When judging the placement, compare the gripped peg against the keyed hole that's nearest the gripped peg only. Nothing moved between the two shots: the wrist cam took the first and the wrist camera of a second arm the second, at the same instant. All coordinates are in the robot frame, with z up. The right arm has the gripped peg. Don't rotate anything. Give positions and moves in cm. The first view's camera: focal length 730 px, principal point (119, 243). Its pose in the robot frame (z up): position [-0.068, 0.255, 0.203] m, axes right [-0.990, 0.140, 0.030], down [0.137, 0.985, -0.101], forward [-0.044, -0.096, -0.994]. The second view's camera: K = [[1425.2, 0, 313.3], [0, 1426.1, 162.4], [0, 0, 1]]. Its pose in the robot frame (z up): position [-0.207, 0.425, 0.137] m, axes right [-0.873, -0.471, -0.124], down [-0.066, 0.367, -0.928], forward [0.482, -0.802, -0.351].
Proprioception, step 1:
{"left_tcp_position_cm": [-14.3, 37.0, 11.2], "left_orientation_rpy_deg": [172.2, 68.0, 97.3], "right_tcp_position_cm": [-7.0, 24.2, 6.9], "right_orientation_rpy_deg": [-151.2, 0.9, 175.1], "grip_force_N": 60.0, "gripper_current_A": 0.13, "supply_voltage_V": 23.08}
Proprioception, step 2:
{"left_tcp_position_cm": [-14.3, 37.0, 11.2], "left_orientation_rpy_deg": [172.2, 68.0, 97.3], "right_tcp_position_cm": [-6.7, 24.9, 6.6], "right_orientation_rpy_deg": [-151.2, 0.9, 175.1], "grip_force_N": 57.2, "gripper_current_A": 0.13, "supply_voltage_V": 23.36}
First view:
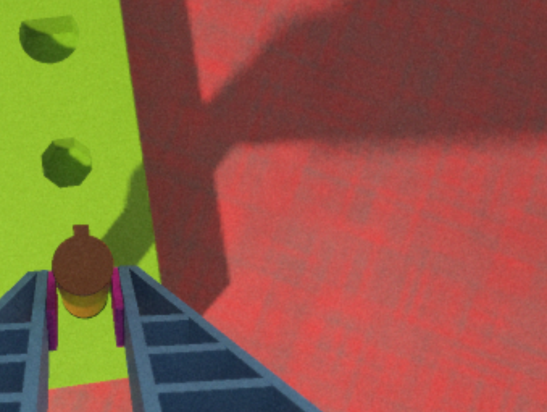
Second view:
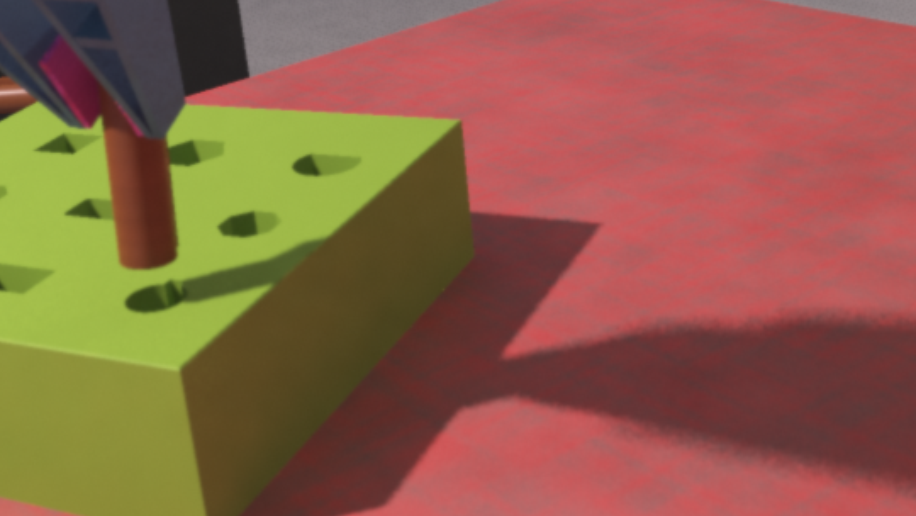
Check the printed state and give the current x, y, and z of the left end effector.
[-14.3, 37.0, 11.2]
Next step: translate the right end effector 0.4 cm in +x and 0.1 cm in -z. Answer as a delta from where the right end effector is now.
[0.4, 0.0, -0.1]
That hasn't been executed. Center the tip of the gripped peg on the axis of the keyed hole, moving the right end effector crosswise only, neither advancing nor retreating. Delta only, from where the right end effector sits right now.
[0.0, 0.0, 0.0]
